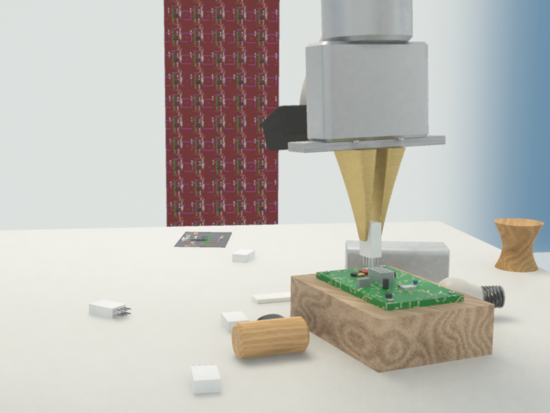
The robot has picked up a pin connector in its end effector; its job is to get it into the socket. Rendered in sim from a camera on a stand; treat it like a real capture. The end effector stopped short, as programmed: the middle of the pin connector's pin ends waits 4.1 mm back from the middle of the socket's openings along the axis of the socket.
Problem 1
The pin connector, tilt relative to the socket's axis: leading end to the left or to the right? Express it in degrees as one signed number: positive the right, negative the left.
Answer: 2
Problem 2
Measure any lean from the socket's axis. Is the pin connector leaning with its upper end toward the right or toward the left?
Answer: Its upper end is leaning toward the left.
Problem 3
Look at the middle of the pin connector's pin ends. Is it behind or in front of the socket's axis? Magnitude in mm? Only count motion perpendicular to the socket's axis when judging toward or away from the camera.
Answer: Hard to tell from this view: probably between 11 mm in front and 2 mm behind. A closer look or another angle would help.
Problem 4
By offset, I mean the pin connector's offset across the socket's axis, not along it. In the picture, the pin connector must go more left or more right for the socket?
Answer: More right
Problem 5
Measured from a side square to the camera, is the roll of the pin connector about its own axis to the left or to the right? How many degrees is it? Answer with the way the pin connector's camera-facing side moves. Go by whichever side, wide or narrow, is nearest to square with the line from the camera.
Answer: right, 32 degrees
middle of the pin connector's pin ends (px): (370, 266)
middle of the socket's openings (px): (381, 269)
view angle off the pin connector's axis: 78 degrees
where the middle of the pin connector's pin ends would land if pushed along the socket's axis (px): (370, 272)
